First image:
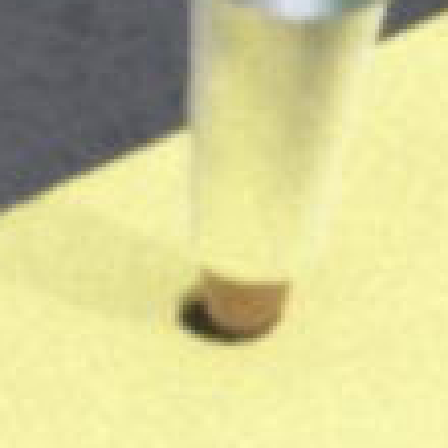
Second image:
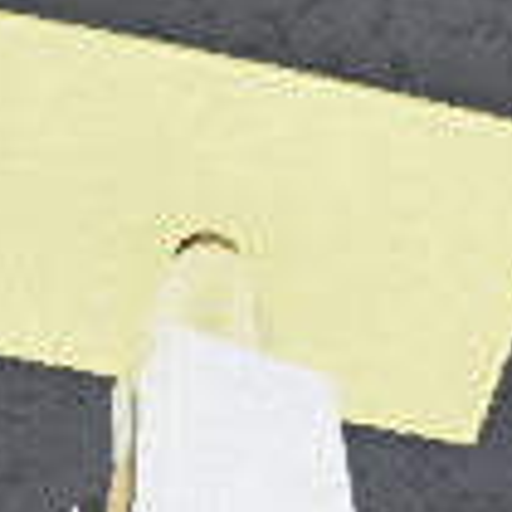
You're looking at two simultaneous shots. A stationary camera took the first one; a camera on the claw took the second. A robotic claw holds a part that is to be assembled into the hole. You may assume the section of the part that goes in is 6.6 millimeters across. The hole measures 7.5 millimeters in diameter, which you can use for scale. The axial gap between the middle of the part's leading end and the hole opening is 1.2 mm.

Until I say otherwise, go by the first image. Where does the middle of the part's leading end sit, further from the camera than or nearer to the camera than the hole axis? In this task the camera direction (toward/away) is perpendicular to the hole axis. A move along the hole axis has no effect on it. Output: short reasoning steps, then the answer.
The first image: leading end at (241, 309), hole at (227, 307)
The second image: leading end at (212, 254), hole at (206, 262)
Let g be the gap along the axis, d the offset away from the first image's camera, and s the offset to the right in the first image
s ≈ 1.0 mm
In the first image it looks -0.1 mm out along the axis: 0.75 g + 0.66 d = -0.1
In the second image it looks 0.6 mm across the axis (right is positive): -0.78 d - 0.63 s = 0.6
Solving: g = 1.3 mm, d = -1.6 mm
So: nearer
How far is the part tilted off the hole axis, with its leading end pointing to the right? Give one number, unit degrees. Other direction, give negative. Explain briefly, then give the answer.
Leading end at (241, 309)
20 mm back along its center line: (274, 87)
If it were straight, that would be at (256, 87)
The difference has a component of 18.4 px to the right
At about 14.56 px/mm, that's 18.4 / 14.56 = 1.3 mm
Its back end leans asin(1.3 / 20) = 4° that way, so its leading end points to the left
So: -4
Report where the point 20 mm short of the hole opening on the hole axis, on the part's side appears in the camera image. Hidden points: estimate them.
(241, 87)
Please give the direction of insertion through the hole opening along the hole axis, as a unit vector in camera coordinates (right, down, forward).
[-0.10, 0.85, 0.52]
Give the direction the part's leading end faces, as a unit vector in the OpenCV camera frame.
[-0.16, 0.85, 0.50]
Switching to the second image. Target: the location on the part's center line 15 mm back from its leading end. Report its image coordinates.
(203, 322)
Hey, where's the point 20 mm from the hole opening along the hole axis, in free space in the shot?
(203, 361)
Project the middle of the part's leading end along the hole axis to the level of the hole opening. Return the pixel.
(212, 249)
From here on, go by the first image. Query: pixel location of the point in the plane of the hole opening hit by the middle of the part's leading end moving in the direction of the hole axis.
(241, 322)
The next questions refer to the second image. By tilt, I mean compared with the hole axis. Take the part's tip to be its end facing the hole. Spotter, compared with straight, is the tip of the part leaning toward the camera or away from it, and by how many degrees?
Away from the camera, 2°
